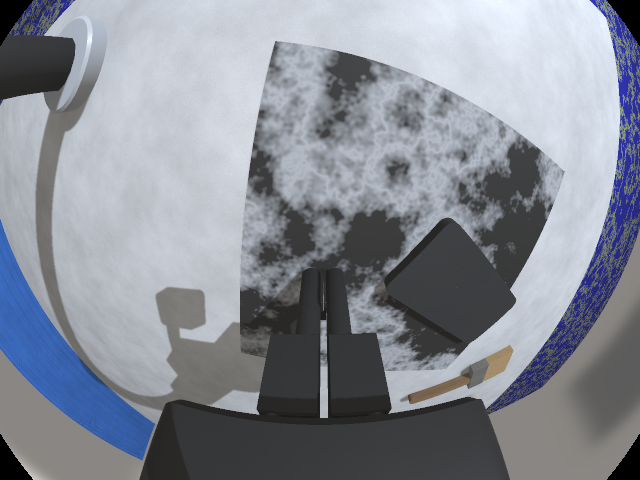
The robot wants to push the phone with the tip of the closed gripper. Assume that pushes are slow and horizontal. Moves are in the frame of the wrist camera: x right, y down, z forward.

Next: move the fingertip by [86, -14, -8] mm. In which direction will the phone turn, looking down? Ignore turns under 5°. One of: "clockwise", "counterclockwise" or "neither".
clockwise

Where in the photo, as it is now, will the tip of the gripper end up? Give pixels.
[438, 256]

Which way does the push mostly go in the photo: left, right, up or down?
right

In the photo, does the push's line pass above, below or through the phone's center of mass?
Above it

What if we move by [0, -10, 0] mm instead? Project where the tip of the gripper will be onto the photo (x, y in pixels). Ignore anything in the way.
[323, 263]
